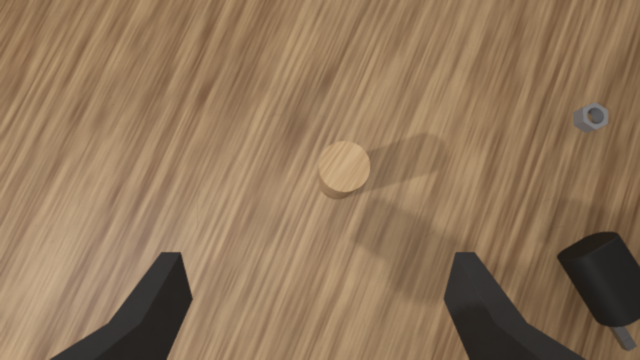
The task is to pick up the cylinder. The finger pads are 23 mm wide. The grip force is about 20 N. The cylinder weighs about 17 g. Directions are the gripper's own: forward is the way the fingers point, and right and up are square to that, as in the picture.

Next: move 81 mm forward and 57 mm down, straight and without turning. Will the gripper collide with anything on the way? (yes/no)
yes

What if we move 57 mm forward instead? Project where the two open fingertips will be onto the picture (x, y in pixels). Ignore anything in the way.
(227, 195) and (409, 195)

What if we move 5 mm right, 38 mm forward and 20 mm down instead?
(232, 250) and (423, 251)

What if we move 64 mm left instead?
(8, 276) and (271, 276)

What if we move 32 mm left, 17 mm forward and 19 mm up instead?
(111, 205) and (359, 206)
